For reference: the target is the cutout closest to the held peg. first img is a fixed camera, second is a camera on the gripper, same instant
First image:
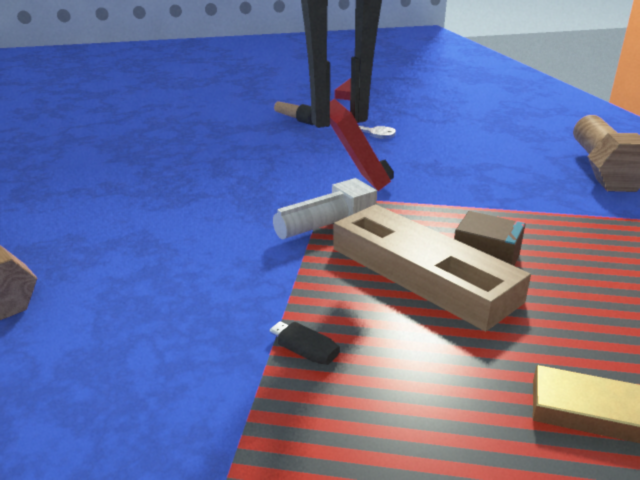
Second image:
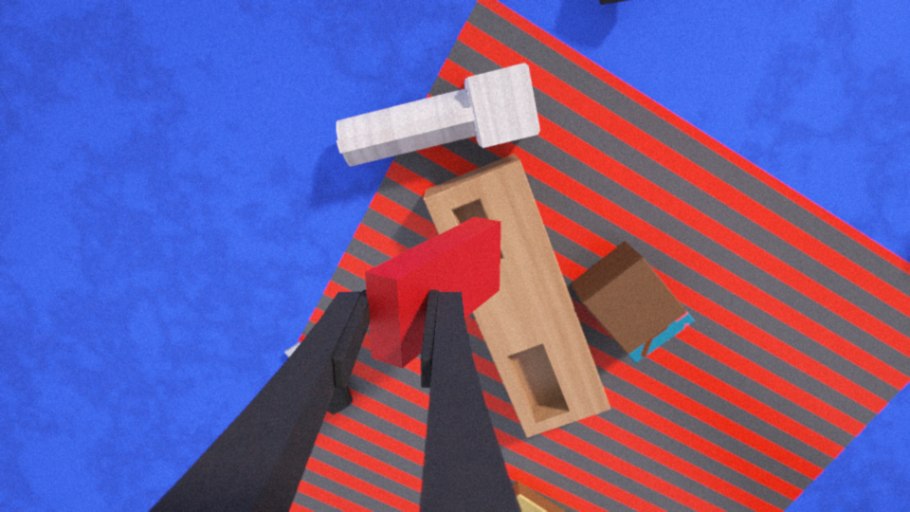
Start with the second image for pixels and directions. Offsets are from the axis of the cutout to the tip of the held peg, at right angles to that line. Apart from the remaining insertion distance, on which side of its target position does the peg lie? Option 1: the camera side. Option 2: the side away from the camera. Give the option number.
1
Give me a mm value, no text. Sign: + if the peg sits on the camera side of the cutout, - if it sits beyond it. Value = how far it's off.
2.1
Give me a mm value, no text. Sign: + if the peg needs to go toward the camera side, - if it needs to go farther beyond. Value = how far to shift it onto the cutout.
-2.1
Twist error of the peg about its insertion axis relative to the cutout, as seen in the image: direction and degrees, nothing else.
clockwise 22°
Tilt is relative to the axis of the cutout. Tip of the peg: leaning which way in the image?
Right
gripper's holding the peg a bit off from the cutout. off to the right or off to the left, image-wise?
to the right
